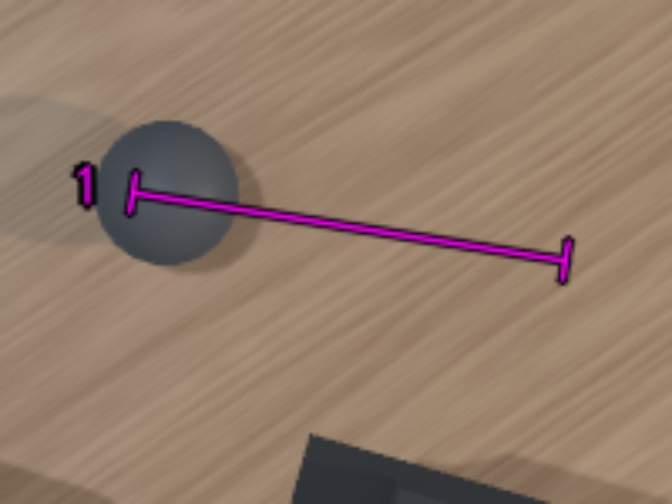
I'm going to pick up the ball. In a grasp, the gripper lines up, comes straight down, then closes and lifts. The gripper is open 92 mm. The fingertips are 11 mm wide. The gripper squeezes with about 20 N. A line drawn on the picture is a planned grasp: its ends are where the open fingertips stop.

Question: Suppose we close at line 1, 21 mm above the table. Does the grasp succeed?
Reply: No.
